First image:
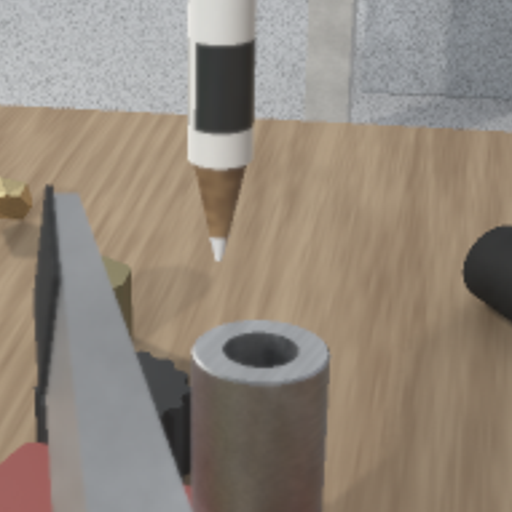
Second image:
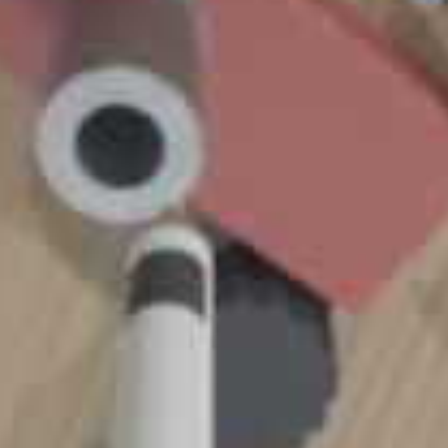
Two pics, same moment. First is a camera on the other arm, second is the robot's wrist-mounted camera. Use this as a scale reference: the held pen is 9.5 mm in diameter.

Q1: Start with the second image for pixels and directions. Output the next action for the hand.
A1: Shift the held pen 7.0 mm left and 1.6 mm farther from the camera. Then guide it straight in.
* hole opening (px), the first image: [260, 349]
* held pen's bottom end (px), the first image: [218, 260]
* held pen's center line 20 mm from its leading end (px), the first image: [220, 135]
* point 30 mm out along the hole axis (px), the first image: [265, 171]
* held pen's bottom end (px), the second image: [172, 198]
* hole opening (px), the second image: [119, 147]
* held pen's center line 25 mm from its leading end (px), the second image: [168, 299]
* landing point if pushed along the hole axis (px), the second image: [175, 141]
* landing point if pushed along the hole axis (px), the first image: [217, 356]
